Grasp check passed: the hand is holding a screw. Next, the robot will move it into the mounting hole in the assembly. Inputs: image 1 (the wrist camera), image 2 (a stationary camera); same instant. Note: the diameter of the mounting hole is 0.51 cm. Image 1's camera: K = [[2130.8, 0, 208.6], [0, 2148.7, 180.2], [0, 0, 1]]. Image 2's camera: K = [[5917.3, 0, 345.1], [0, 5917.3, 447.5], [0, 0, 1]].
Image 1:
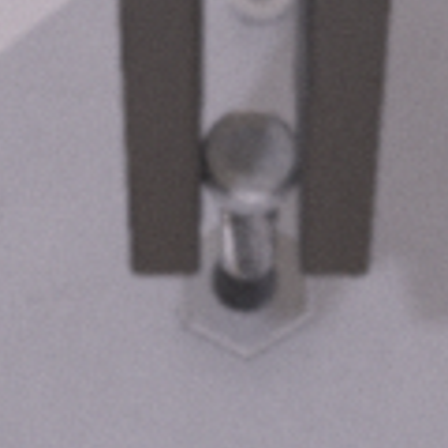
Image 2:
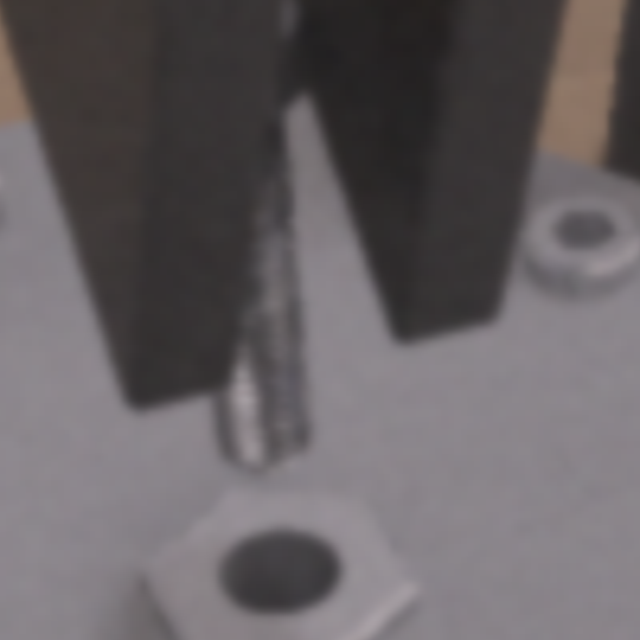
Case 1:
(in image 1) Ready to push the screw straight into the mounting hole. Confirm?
Yes. It's lined up and straight, so push it straight in.
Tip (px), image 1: [247, 253]
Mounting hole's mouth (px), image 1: [244, 280]
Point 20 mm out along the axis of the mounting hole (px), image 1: [247, 198]
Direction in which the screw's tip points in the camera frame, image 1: [0.01, 0.31, 0.95]
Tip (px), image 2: [264, 444]
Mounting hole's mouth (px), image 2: [279, 572]
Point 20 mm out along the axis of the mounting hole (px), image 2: [245, 199]
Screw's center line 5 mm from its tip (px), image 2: [256, 352]
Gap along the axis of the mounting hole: 7.1 mm
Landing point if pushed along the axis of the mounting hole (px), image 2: [276, 572]
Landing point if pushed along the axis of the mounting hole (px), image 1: [246, 280]
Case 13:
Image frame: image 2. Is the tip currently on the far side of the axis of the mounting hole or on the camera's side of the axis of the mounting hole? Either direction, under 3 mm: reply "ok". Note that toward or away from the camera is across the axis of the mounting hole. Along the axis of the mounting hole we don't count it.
ok
